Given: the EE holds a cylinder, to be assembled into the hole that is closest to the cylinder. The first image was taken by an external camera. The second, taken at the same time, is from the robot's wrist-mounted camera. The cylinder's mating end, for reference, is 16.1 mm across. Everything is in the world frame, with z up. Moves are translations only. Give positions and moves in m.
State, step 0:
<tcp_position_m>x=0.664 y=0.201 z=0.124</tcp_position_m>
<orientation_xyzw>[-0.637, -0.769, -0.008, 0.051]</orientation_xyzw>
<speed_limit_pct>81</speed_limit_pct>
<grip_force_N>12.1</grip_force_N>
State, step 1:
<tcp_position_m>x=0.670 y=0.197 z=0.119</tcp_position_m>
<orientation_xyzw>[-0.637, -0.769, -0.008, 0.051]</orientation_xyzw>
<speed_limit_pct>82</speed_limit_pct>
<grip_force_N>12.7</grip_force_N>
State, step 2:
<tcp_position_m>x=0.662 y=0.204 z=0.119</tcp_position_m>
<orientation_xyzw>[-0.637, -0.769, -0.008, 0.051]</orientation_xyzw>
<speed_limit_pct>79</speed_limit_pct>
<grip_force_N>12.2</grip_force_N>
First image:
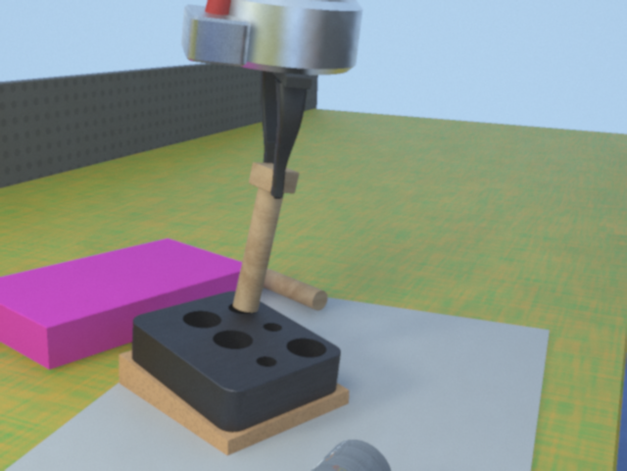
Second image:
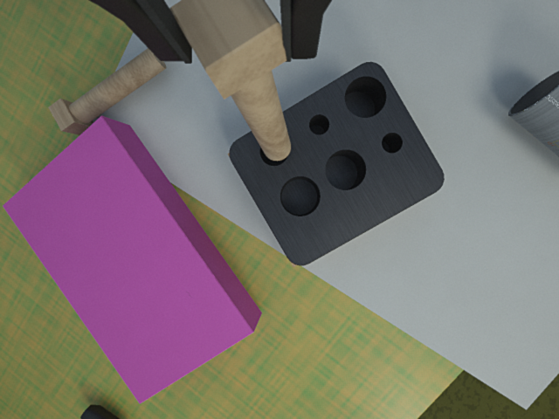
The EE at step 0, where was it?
x=0.664 y=0.201 z=0.124
